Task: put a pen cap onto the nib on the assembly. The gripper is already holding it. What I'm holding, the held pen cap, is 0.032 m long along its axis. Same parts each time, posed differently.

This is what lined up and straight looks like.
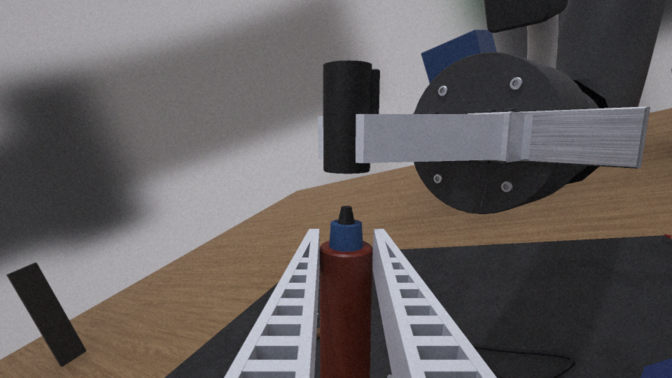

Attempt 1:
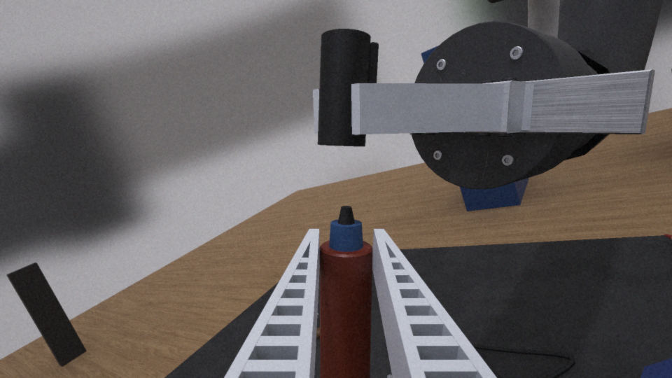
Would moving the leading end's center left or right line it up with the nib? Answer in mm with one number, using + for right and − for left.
2
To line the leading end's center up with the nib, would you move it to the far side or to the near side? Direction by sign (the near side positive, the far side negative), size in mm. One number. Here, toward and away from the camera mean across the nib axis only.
-2
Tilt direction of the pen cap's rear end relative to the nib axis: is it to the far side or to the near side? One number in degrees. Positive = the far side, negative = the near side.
3
